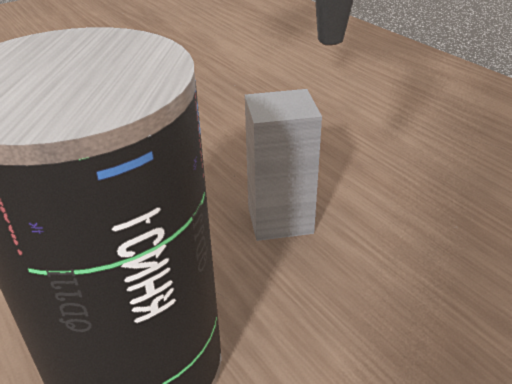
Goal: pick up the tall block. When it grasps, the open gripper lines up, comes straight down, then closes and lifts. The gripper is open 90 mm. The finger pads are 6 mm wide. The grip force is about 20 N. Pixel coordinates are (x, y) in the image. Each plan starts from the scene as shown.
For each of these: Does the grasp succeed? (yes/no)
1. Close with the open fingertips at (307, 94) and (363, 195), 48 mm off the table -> no
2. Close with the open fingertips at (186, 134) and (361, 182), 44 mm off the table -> no
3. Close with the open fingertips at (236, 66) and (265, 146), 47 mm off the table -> no
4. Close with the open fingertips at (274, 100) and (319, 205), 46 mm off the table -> yes
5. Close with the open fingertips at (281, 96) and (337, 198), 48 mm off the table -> yes
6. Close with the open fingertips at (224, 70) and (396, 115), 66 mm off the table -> no
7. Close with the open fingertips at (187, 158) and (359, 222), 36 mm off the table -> no
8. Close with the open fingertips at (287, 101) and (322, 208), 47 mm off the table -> yes
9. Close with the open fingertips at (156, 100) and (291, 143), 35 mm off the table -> no
